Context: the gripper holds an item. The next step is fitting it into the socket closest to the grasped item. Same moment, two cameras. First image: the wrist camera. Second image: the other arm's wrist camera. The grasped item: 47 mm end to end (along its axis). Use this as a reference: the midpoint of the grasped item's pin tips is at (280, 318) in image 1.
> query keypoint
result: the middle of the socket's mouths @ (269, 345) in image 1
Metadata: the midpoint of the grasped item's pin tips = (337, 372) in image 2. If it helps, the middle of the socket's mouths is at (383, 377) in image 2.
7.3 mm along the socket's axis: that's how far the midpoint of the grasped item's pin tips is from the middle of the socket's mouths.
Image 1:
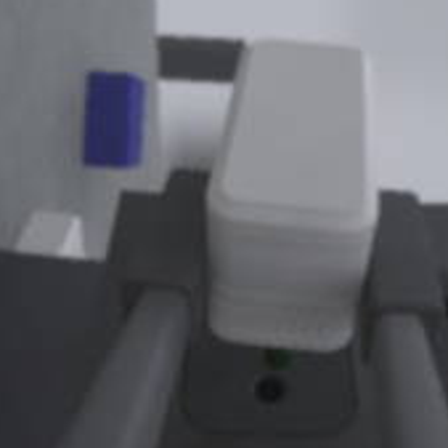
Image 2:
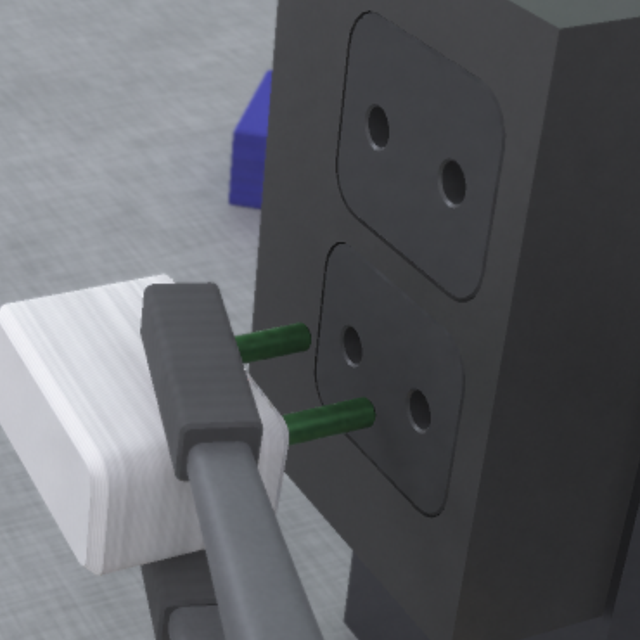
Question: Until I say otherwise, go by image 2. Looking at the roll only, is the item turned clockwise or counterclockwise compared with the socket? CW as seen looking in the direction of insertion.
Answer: clockwise
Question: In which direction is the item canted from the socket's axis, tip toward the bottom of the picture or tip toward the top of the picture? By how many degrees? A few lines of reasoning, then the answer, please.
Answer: Tip at (337, 372)
30 mm back along its center line: (148, 413)
If it were straight, that would be at (148, 413)
The difference has a component of 0.0 px toward the top of the picture
At about 7.17 px/mm, that's 0.0 / 7.17 = 0.0 mm
Its tail end leans asin(0.0 / 30) = 0° that way
=> 0 degrees
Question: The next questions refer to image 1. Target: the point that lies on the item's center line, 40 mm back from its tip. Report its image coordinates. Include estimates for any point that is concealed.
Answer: (298, 148)
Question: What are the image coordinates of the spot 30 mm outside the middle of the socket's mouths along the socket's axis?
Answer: (278, 238)
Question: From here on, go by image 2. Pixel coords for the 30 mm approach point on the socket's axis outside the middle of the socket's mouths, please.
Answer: (199, 418)
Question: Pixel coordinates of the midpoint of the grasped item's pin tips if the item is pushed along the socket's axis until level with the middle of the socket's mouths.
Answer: (380, 363)
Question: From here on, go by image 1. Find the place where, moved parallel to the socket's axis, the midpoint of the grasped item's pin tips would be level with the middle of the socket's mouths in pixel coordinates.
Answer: (278, 340)
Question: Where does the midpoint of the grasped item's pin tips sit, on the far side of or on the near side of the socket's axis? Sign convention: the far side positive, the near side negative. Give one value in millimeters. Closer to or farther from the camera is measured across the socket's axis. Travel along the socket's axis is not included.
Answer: +1.3
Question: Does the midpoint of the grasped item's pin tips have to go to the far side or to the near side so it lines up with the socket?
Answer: near side
